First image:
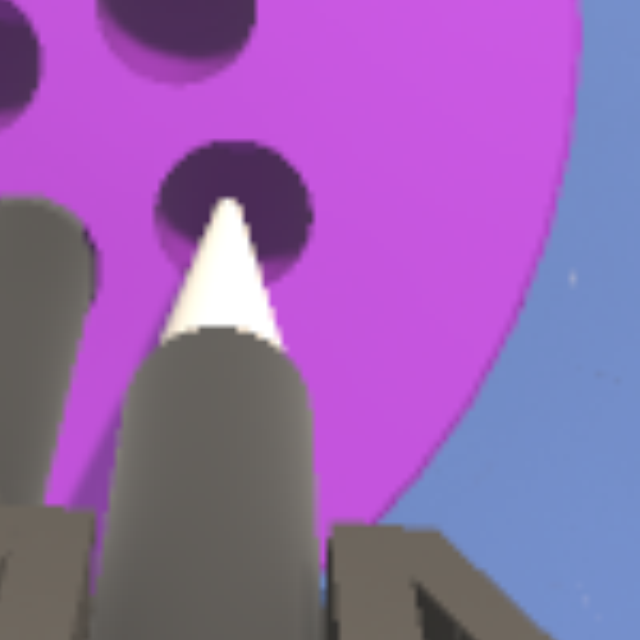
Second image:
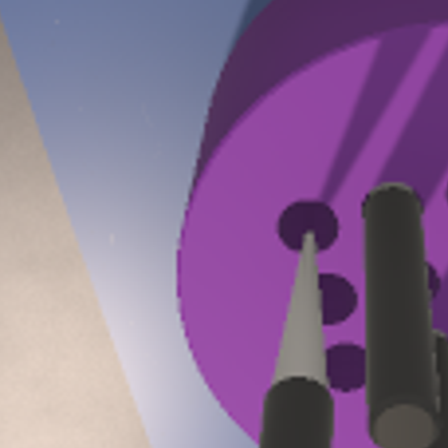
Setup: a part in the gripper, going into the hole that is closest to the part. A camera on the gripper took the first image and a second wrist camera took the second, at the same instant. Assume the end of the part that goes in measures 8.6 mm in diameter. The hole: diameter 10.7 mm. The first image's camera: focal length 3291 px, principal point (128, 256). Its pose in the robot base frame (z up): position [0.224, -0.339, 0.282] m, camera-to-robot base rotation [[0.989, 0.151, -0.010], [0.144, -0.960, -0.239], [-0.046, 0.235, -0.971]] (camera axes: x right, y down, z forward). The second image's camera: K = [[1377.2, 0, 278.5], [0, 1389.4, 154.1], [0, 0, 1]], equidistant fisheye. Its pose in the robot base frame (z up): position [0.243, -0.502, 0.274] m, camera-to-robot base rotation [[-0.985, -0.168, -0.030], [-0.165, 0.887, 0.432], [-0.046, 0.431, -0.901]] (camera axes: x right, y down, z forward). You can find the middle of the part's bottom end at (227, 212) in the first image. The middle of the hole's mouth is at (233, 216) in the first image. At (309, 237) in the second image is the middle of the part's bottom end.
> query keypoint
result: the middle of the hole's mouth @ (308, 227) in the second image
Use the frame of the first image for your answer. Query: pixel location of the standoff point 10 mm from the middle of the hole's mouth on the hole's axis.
(230, 251)
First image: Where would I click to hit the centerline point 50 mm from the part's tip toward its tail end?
(217, 423)
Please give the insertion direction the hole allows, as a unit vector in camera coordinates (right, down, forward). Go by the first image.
[0.05, -0.23, 0.97]
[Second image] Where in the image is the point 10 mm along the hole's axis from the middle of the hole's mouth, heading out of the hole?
(306, 256)
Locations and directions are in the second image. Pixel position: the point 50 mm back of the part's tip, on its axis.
(298, 410)
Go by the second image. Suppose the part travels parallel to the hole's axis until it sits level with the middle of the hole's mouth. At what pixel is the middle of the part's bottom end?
(310, 231)
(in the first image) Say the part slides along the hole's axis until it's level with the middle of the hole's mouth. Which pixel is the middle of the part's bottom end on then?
(228, 205)
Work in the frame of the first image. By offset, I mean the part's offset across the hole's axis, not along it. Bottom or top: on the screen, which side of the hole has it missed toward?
top
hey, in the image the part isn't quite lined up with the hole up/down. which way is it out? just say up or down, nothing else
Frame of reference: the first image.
up
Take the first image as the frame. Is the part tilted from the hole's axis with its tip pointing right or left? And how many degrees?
0°
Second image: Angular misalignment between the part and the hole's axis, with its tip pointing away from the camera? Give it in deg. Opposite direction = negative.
0
